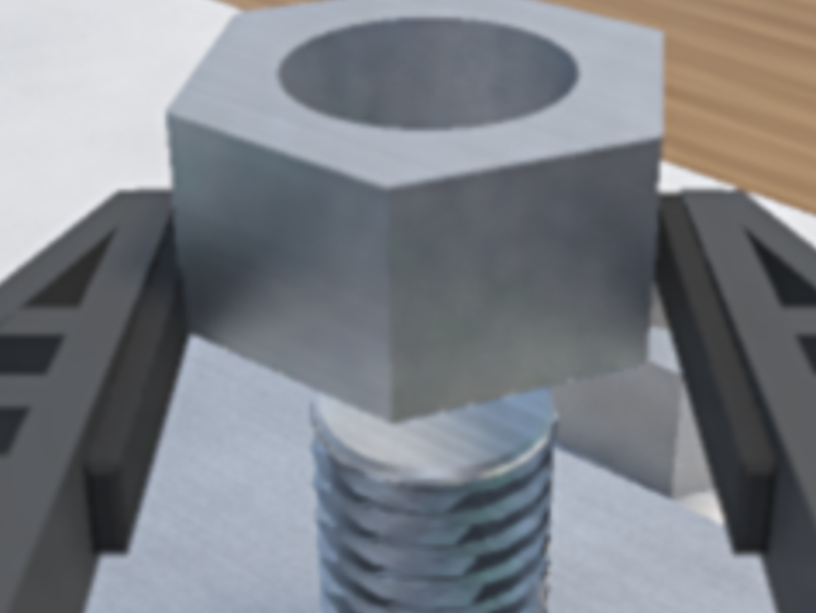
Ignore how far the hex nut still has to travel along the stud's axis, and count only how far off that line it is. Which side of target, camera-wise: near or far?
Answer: Near.
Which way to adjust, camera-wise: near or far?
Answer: Far.
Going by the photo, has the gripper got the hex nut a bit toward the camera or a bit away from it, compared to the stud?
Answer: A bit toward the camera, 3 mm.
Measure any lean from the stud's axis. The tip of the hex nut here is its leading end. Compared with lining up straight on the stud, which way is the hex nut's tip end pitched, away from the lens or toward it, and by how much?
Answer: Toward the lens, 2°
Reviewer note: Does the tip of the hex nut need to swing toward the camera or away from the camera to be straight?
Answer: The tip needs to swing 2° away from the camera.
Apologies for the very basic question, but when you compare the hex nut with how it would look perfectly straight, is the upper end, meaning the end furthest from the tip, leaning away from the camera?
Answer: Yes
